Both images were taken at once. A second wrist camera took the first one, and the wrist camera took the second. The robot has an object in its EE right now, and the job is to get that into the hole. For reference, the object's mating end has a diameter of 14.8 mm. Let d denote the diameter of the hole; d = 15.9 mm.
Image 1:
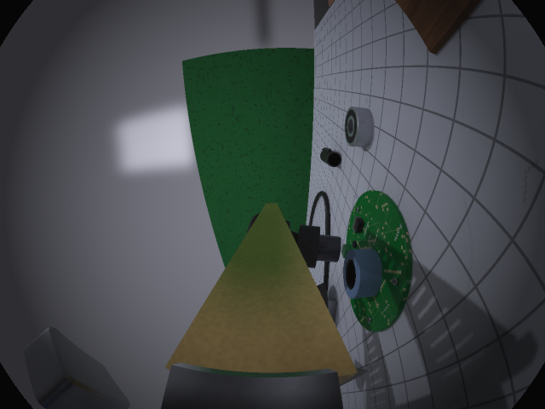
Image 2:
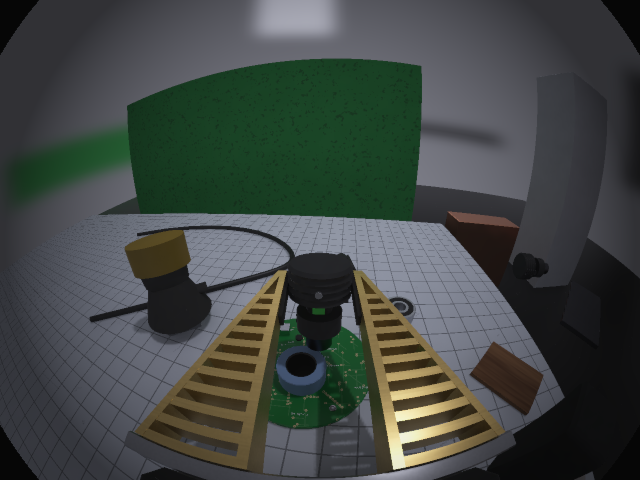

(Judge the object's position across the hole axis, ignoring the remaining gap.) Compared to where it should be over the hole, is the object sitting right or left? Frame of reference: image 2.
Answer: right

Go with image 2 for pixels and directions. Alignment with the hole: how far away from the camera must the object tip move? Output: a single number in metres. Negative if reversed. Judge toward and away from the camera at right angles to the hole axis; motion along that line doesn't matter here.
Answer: -0.0100

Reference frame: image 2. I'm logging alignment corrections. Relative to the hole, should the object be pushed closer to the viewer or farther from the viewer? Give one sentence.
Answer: It should be pushed closer to the viewer.

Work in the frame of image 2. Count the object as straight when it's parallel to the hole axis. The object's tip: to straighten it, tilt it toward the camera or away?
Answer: Away, by 10°.

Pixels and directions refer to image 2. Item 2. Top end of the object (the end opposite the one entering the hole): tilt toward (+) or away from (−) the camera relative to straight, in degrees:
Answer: -10°

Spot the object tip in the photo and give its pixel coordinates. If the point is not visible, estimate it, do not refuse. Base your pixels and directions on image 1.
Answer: [338, 249]

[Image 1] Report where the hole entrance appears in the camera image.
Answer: [350, 274]

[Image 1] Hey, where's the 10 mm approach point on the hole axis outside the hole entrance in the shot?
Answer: [333, 275]

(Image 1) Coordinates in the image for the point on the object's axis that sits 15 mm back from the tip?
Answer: [312, 246]

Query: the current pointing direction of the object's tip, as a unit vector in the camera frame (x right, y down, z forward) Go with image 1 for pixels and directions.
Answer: [0.97, 0.10, -0.20]

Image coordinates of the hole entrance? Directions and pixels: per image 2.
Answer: [301, 364]

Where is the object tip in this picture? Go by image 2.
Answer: [318, 343]

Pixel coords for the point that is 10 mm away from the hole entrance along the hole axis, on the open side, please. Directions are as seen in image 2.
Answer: [300, 354]

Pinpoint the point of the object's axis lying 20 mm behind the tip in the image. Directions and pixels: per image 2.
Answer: [319, 314]

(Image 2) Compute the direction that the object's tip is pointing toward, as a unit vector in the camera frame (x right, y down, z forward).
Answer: [-0.01, 0.97, 0.26]

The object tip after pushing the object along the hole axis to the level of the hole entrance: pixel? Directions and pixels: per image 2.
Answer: [318, 349]

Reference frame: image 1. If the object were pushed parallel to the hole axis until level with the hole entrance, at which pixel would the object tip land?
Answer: [349, 249]

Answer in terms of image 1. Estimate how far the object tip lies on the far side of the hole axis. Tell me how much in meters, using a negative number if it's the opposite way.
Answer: 0.0005
